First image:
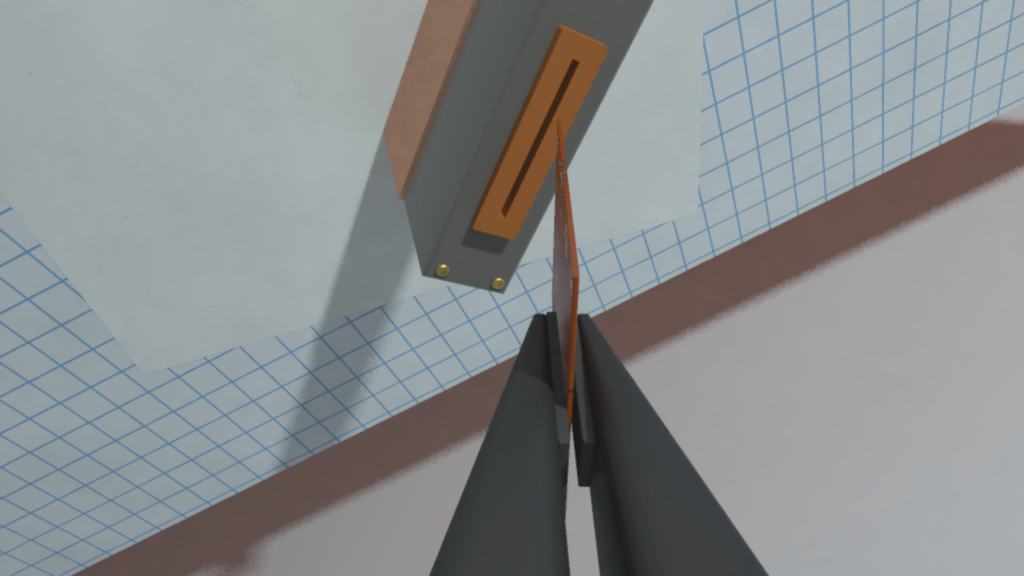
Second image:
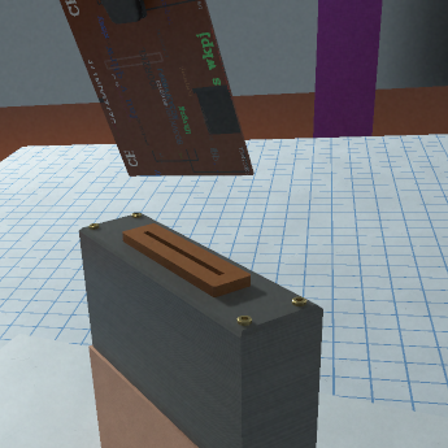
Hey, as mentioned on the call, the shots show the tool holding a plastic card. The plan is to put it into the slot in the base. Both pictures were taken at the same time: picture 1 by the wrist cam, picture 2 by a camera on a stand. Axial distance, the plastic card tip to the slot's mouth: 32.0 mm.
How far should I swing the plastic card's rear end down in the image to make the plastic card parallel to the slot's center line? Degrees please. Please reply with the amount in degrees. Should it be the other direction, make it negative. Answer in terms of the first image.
7
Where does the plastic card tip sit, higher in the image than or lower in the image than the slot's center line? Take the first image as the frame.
lower
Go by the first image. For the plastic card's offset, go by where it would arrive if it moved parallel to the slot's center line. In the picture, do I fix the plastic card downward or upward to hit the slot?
Fix it upward in the picture.
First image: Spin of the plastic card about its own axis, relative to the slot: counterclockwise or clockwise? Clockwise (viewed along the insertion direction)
counterclockwise
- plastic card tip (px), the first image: (555, 213)
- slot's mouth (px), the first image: (536, 144)
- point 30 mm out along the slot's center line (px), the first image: (566, 186)
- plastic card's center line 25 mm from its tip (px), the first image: (558, 253)
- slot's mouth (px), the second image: (180, 251)
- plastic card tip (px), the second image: (187, 175)
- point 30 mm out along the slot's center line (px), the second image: (176, 176)
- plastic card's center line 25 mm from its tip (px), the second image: (165, 112)
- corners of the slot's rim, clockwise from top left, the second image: (142, 232), (148, 231), (224, 273), (219, 275)
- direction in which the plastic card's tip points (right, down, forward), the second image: [0.36, 0.75, 0.55]
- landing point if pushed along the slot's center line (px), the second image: (191, 257)
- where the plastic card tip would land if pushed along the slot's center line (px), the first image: (525, 165)
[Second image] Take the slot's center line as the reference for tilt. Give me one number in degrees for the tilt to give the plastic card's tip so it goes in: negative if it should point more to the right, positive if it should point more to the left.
+15°
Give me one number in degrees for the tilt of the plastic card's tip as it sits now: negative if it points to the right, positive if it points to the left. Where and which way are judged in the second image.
-15°
